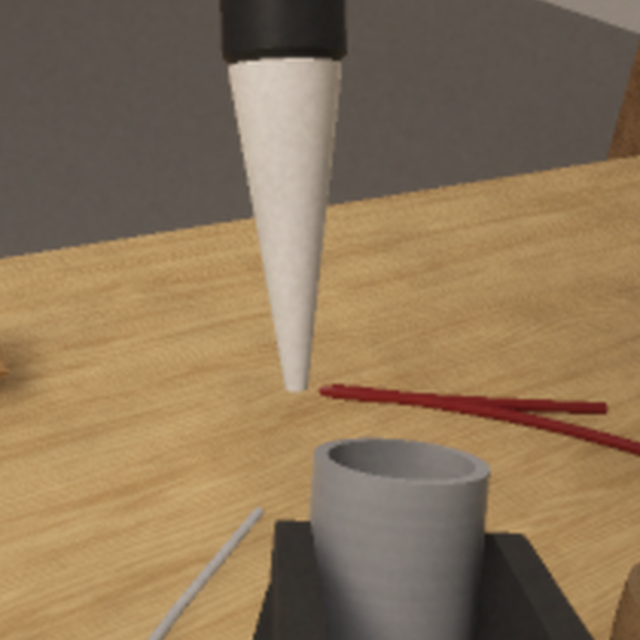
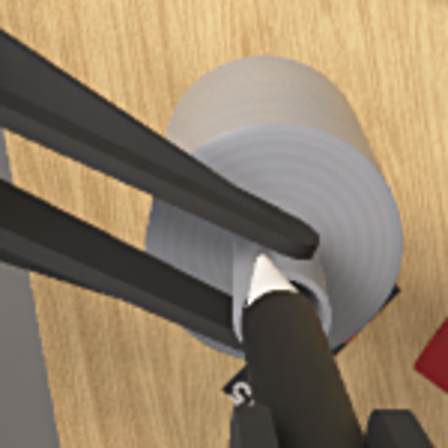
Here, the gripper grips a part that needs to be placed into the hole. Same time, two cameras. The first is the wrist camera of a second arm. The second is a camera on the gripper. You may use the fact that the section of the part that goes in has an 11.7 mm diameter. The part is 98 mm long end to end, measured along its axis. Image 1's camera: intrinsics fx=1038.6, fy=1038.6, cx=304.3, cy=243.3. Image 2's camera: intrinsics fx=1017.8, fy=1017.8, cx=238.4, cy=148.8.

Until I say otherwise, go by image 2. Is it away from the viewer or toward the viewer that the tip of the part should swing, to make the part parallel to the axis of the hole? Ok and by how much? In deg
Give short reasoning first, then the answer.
If it were straight, the part would be seen about 23° from end-on
It's seen about 18° from end-on
Its back end leans 23 - 18 = 5° toward the viewer, so its tip points away from the viewer
So: 5° toward
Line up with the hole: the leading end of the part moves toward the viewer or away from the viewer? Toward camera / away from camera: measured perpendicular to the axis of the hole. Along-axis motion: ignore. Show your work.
Image 2: tip at [262, 261], hole at [282, 317]
Image 1: tip at [296, 389], hole at [401, 459]
Let g be the gap along the axis, d the offset away from image 2's camera, and s the offset to the right in image 2
s ≈ -2.8 mm
In image 2 it looks -11.1 mm out along the axis: 0.45 g + 0.89 d + 0.01 s = -11.1
In image 1 it looks 6.1 mm out along the axis: 0.97 g + 0.15 d + 0.18 s = 6.1
Solving: g = 9.5 mm, d = -17.2 mm
So: away
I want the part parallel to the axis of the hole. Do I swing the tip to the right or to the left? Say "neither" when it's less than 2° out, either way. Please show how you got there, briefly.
Tip at [262, 261]
50 mm back along its center line: [291, 366]
If it were straight, that would be at [273, 397]
The difference has a component of 20.1 px to the right
At about 6.85 px/mm, that's 20.1 / 6.85 = 2.9 mm
Its back end leans asin(2.9 / 50) = 3° that way, so its tip points to the left
So: right
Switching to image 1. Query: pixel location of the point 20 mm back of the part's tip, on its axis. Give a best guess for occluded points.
[289, 196]
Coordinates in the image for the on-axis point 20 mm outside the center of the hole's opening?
[414, 287]
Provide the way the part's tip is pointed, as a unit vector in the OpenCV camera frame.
[0.03, 1.00, 0.05]
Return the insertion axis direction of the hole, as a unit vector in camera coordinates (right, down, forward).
[-0.07, 1.00, 0.05]
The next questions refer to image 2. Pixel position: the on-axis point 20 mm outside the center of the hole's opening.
[287, 365]
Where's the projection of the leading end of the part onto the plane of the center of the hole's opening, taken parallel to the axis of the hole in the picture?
[260, 242]
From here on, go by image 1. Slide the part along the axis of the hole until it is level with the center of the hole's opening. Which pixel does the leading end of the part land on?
[290, 479]
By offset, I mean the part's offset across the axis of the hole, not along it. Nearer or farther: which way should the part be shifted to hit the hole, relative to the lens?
Farther
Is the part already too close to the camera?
Yes
